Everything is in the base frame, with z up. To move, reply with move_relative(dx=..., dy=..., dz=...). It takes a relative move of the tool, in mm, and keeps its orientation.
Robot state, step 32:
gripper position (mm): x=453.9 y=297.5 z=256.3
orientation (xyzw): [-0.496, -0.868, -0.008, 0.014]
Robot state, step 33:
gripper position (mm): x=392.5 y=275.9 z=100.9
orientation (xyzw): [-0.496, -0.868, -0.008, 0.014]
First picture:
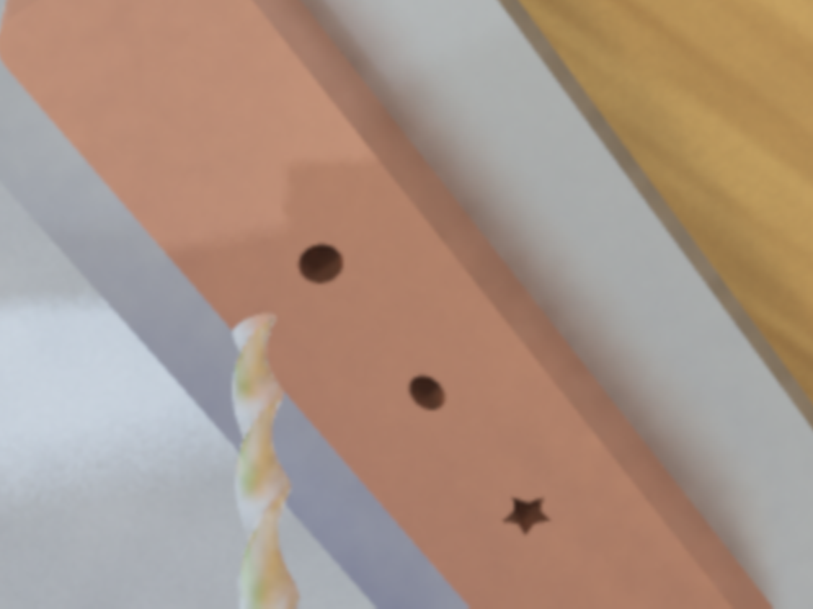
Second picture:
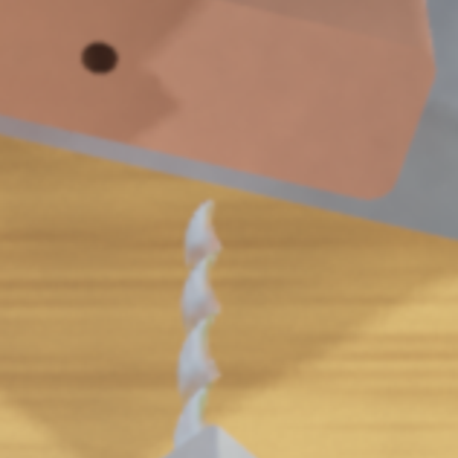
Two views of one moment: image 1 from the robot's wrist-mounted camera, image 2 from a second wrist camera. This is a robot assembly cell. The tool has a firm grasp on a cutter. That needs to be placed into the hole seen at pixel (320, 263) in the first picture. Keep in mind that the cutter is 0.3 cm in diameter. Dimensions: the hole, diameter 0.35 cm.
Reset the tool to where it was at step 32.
move_relative(dx=61.4, dy=21.6, dz=155.4)
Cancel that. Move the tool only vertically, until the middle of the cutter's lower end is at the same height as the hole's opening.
move_relative(dx=0.0, dy=0.0, dz=-19.9)
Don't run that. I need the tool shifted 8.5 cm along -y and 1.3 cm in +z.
move_relative(dx=0.0, dy=-85.0, dz=13.0)
